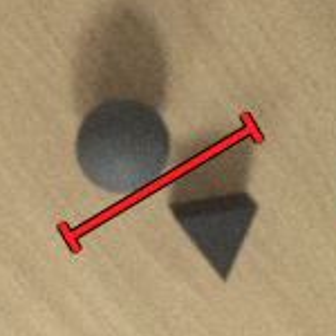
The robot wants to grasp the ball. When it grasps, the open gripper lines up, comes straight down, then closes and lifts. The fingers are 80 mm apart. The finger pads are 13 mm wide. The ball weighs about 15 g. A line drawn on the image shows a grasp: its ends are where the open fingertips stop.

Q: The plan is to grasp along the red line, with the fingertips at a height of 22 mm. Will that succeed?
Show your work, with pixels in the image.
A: Open fingertips: (69, 237) and (252, 127)
Way in: clear.
The fingers overlap it by 9 mm from their tips.
They only catch its edge, so the first finger pushes it aside.
Answer: No.
